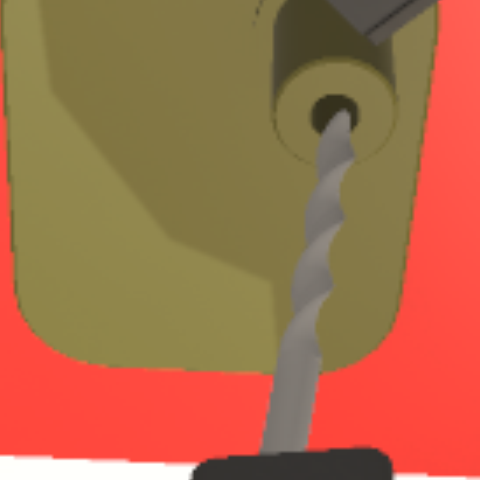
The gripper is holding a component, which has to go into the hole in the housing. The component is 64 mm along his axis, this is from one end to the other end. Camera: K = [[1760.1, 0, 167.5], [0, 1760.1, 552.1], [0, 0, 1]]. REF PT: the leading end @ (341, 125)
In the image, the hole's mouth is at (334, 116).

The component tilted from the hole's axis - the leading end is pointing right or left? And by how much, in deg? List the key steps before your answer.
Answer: Leading end at (341, 125)
30 mm back along its center line: (306, 322)
If it were straight, that would be at (349, 302)
The difference has a component of 43.8 px left
At about 11.07 px/mm, that's 43.8 / 11.07 = 4.0 mm
Its rear end leans asin(4.0 / 30) = 8° that way, so its leading end points right
Answer: Right, 8°

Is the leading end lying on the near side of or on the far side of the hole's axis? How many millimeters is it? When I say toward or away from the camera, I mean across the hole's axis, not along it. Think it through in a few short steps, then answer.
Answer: Leading end at (341, 125), hole at (334, 116)
Gap along the axis ≈ 0.4 mm
Pushed straight in, it lands at (341, 123)
Its miss has a component of 8.0 px to the far side
Scale that way ≈ 8.62 px/mm
Offset = 8.0 / 8.62 = 0.9 mm
Answer: Far side, 0.9 mm

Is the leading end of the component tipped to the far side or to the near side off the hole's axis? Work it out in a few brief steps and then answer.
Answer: If it were straight, the component would be seen about 31° from end-on
It's seen about 36° from end-on
Its rear end leans 36 - 31 = 5° to the far side, so its leading end points to the near side
Answer: Near side

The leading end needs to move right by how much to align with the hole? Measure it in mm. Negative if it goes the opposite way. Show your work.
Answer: Leading end at (341, 125), hole at (334, 116)
Gap along the axis ≈ 0.4 mm
Pushed straight in, it lands at (341, 123)
Its miss has a component of 6.5 px right
Scale that way ≈ 9.84 px/mm
Offset = 6.5 / 9.84 = 0.7 mm
Answer: -0.7
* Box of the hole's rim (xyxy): [309, 93, 359, 137]
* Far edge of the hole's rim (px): (335, 137)
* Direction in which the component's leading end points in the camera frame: [0.17, -0.75, 0.64]
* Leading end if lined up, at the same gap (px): (334, 117)
